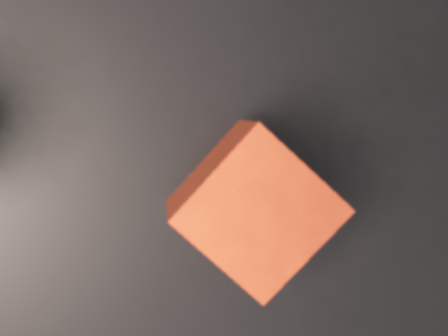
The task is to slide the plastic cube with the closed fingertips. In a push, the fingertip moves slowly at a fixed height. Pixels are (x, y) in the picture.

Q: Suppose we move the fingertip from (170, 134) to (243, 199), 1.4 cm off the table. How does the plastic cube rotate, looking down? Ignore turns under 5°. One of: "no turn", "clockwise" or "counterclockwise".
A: no turn
